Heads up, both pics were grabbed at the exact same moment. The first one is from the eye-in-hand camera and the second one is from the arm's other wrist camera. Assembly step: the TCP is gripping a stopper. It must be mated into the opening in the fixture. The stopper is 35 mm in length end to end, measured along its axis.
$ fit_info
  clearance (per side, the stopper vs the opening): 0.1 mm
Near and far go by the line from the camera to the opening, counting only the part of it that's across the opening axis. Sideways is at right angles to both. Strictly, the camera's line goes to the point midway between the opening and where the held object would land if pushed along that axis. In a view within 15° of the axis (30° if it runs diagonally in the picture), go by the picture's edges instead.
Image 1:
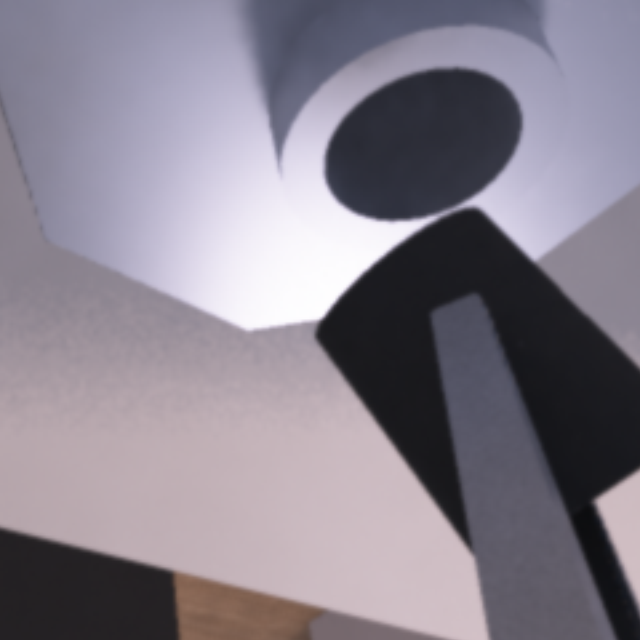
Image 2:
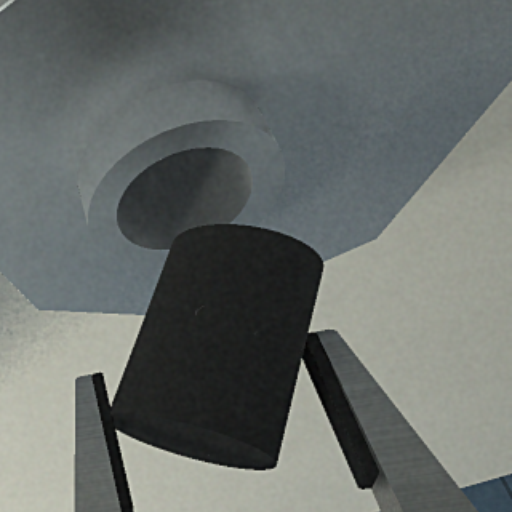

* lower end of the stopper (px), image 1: [397, 278]
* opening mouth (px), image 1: [420, 150]
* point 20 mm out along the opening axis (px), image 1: [453, 251]
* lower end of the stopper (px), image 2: [244, 258]
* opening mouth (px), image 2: [182, 202]
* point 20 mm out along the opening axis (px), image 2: [208, 271]
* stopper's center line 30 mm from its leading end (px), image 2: [196, 413]
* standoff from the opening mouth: 25 mm
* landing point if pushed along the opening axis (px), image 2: [207, 171]
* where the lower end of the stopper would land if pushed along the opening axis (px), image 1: [362, 151]

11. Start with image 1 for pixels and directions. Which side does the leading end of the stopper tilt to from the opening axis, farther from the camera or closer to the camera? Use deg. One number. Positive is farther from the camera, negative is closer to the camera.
-26

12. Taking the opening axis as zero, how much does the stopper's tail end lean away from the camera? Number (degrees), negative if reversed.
26

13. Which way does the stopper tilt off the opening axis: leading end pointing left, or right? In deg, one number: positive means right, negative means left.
-22

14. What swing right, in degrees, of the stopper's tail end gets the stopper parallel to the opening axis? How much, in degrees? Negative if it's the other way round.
-22

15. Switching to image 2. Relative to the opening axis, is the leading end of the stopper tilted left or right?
right

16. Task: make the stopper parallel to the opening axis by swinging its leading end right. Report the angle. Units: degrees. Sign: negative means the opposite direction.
-32
